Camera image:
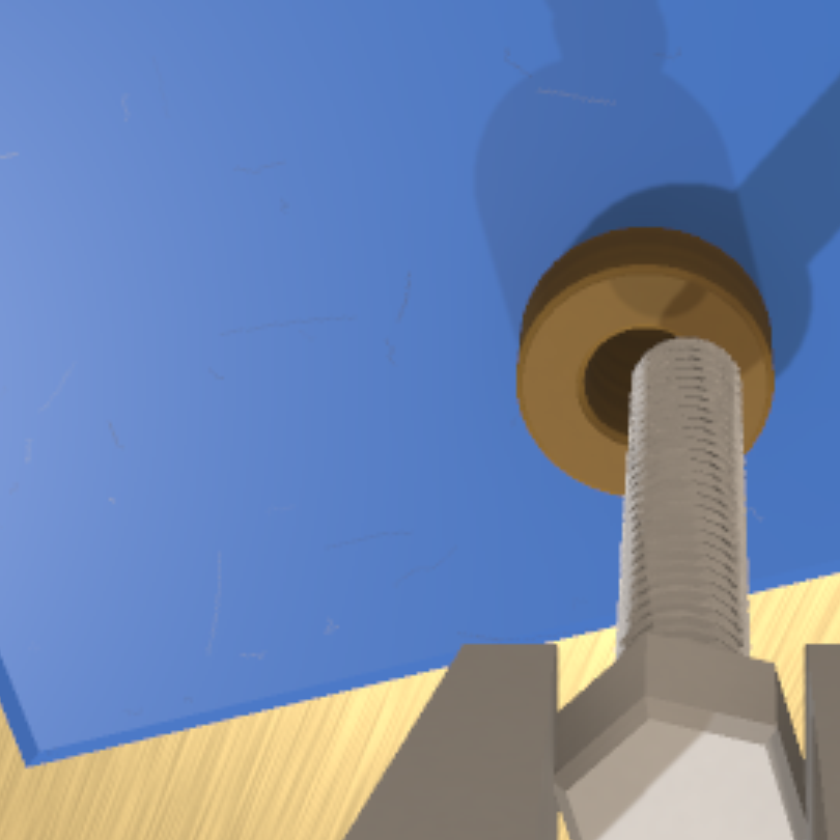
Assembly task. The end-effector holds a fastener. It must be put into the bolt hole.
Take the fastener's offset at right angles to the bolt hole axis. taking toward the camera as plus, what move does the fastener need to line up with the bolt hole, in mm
-1.5 mm
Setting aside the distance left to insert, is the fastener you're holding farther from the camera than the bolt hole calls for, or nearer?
Nearer
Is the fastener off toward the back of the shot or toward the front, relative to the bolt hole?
Toward the front
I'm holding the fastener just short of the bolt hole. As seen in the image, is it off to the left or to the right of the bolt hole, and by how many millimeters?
To the right, 2.2 mm
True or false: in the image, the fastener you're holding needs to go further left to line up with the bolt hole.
True
